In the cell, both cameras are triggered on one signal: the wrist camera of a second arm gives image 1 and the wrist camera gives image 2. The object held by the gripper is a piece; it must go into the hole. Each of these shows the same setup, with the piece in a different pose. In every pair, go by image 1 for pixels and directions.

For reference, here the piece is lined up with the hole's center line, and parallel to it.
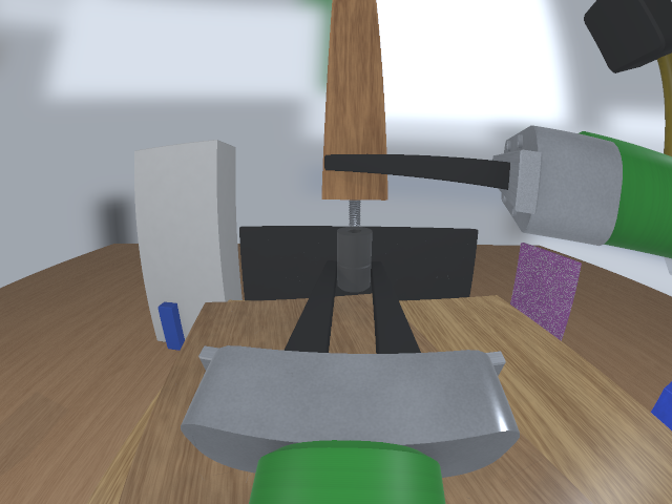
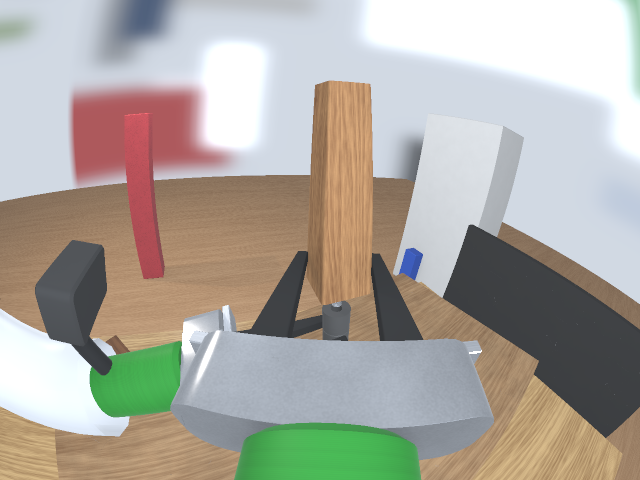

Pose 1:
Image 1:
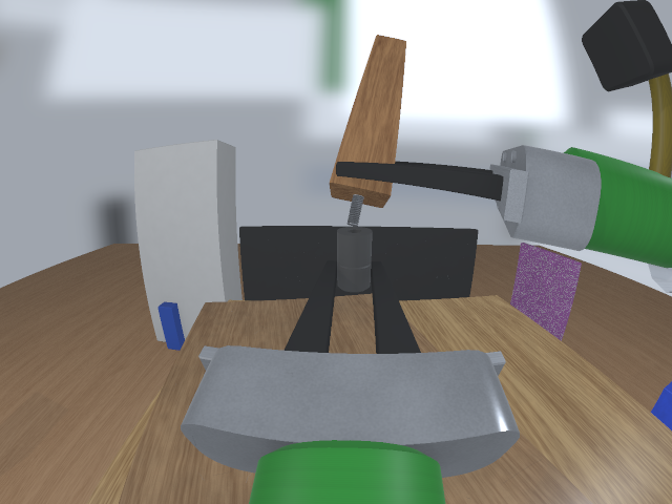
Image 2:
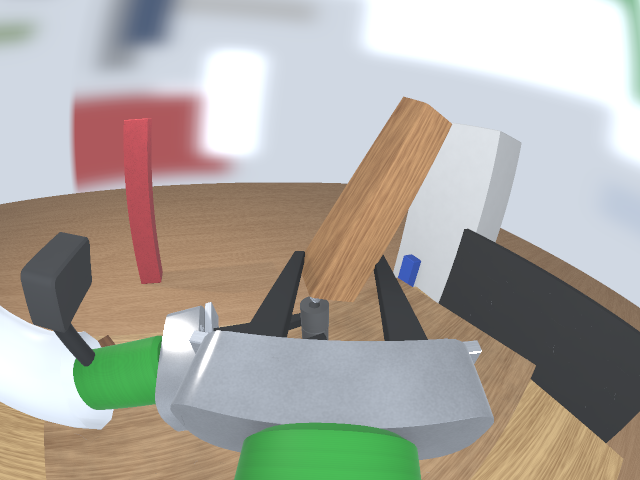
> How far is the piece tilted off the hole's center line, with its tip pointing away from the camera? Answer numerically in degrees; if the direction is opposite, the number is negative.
-24
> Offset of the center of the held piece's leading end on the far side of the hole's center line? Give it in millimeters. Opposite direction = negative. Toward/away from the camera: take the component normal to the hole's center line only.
0.5
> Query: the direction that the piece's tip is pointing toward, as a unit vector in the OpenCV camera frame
[-0.21, 0.98, -0.07]
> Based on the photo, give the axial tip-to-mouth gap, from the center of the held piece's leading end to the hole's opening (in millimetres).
2.9 mm

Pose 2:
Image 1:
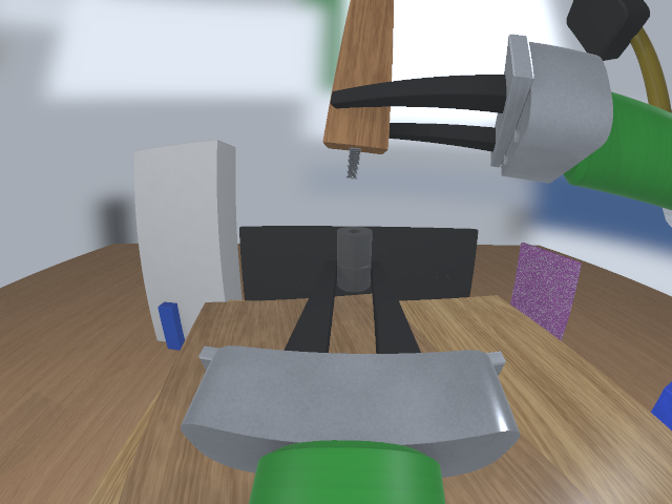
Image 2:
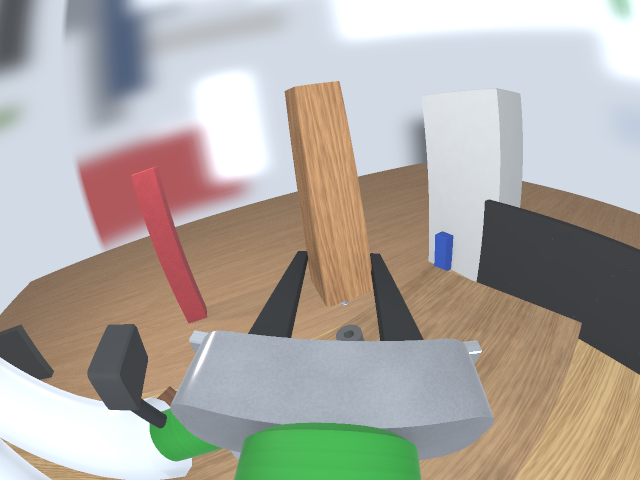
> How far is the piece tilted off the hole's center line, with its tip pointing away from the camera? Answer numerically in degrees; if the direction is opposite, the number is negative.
-5
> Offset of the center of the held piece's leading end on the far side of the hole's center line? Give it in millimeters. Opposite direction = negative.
3.6
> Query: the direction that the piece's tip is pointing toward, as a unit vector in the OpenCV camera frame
[-0.11, 0.96, 0.25]
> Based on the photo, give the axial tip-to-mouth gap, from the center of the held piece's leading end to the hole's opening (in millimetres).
25.7 mm

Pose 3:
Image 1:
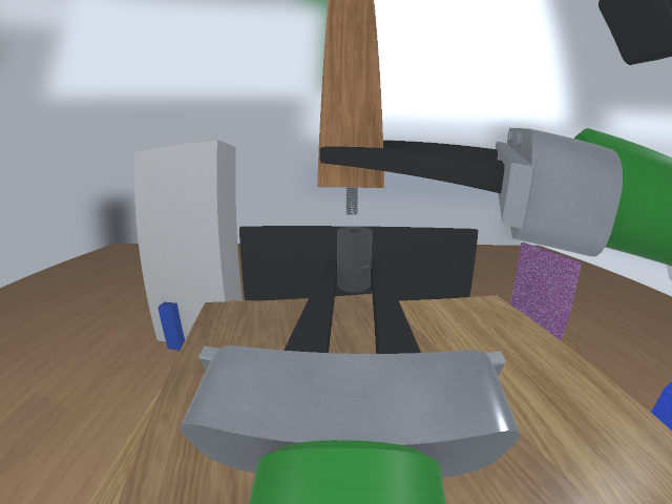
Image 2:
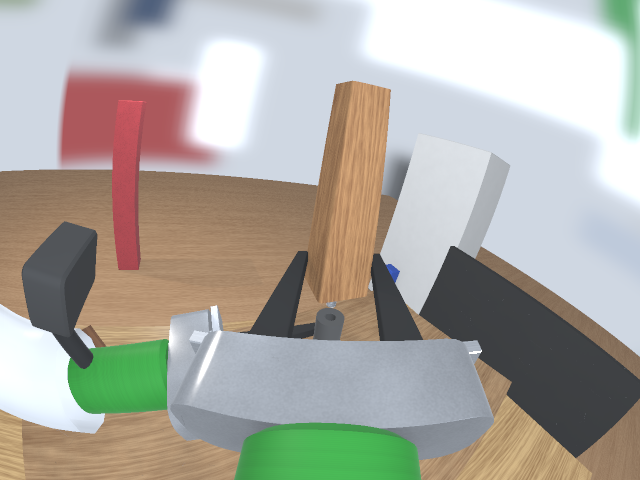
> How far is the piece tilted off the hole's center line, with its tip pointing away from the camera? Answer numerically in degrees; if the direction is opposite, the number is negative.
1
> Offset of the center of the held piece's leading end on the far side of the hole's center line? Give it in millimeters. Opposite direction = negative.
-0.2
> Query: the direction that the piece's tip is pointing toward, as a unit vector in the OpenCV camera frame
[0.00, 0.94, 0.34]
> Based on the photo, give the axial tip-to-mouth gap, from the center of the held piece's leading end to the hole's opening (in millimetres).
8.7 mm

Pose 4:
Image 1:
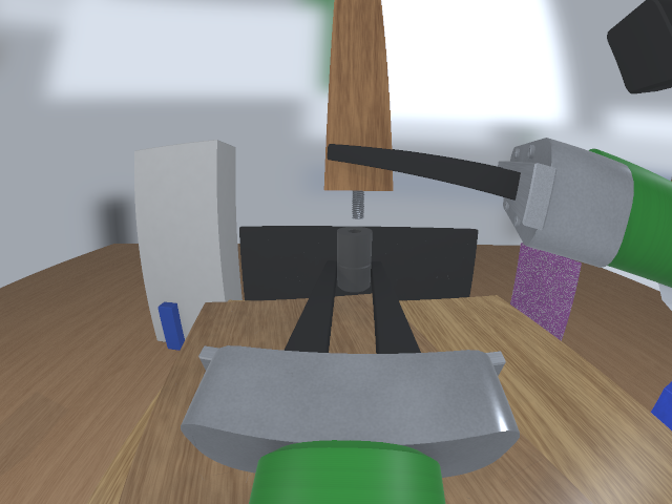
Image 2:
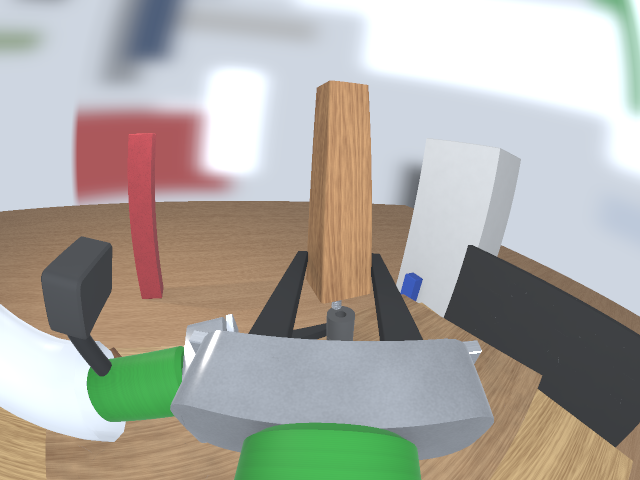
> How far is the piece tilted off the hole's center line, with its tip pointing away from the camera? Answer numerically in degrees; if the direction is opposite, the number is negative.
0
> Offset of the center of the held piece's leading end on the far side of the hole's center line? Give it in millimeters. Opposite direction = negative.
-3.9
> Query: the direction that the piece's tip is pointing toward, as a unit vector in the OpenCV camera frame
[0.00, 0.94, 0.33]
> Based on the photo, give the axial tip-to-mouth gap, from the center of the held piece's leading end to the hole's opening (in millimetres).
7.5 mm

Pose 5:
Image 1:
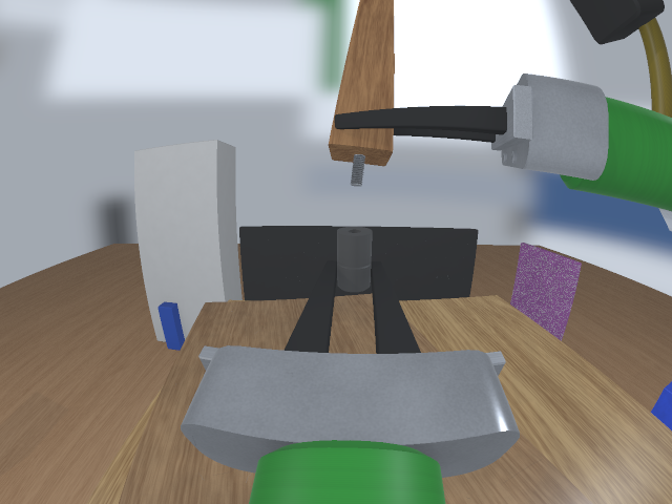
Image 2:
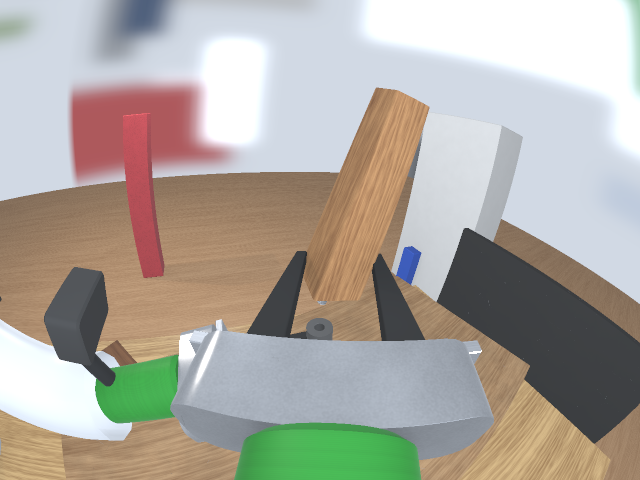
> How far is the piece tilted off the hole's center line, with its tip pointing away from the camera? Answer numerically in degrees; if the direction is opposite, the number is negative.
-17
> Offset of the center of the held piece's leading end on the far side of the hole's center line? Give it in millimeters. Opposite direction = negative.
1.4
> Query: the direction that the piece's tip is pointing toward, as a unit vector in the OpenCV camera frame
[-0.12, 0.99, 0.05]
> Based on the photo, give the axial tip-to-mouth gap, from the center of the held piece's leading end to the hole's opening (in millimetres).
22.6 mm
